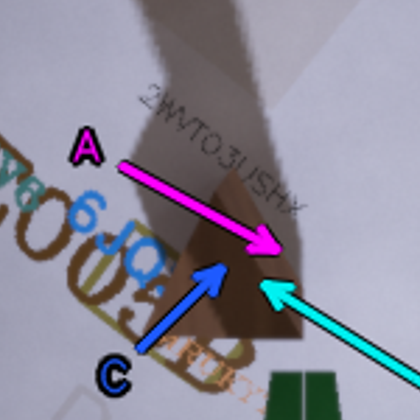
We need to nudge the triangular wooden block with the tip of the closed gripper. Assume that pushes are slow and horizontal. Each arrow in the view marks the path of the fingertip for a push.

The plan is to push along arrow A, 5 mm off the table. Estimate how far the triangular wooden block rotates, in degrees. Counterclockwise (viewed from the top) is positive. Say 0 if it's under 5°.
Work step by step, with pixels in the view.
The push goes from [123, 166] to [275, 249].
In the view, it goes mostly right.
The center of mass is at [227, 267]. Projected to the push's height, it's at [232, 255].
The push's line passes above the center of mass.
Pushing right, above the center of mass, turns it clockwise.
Answer: -61
